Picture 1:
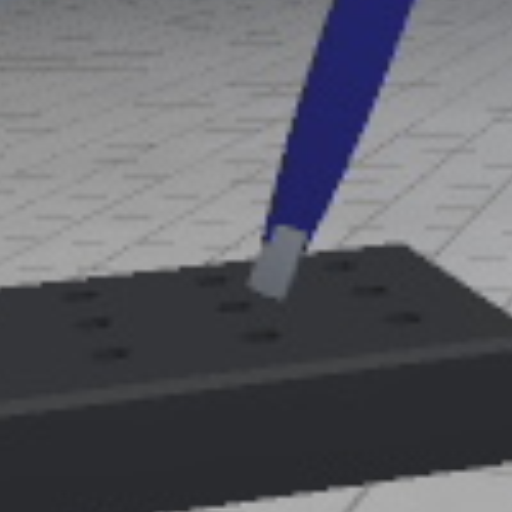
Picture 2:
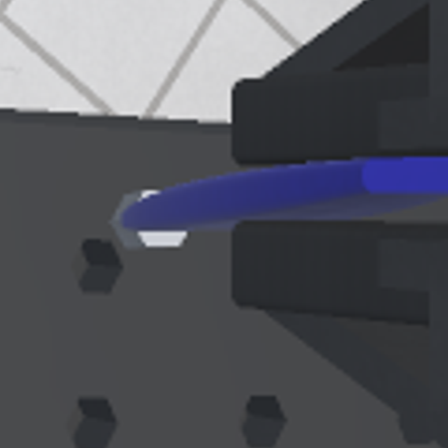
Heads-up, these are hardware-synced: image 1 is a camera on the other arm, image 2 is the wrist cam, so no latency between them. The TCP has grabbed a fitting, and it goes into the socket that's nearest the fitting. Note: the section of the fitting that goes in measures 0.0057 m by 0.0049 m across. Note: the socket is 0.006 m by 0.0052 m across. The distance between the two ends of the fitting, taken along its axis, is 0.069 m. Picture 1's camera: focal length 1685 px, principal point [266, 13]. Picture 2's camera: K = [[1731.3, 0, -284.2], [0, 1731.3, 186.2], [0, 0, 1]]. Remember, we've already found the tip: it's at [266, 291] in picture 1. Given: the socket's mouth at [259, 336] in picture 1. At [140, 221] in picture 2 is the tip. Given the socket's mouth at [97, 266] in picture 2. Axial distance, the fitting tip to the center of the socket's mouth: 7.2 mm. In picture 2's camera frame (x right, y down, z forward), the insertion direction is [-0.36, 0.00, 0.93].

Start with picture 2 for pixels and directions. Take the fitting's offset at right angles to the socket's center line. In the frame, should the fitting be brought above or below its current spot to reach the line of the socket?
Below
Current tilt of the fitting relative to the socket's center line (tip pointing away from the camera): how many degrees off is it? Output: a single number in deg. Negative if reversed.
+23.1
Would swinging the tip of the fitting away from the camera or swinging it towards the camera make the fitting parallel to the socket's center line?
towards
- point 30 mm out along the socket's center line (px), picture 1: [247, 113]
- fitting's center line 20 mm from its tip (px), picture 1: [319, 147]
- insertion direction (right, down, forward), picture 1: [0.05, 0.99, 0.10]
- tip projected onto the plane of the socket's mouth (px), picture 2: [96, 220]
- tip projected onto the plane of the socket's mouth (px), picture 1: [269, 345]
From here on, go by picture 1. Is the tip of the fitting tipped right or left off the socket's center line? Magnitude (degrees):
23.0° left
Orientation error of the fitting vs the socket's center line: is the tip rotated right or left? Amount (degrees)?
23.0° left
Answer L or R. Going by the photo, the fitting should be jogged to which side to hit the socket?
L
